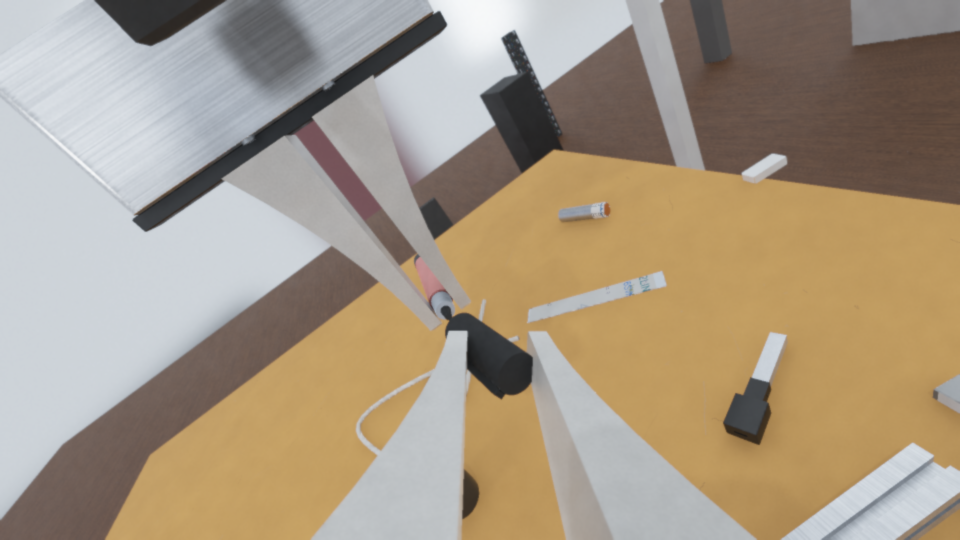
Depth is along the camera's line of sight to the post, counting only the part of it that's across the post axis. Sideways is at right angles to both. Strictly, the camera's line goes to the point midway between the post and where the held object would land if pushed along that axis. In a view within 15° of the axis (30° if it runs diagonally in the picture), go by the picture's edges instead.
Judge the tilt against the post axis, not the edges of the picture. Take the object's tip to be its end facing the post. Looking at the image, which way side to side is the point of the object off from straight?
Left
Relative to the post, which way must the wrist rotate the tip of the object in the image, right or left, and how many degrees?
Right, 14 degrees
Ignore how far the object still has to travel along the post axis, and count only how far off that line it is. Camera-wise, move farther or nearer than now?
Farther
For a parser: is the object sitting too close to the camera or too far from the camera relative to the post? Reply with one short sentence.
It is too close to the camera.
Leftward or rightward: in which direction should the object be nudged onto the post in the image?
Leftward
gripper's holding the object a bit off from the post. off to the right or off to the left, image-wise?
to the right
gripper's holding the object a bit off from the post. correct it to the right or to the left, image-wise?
to the left
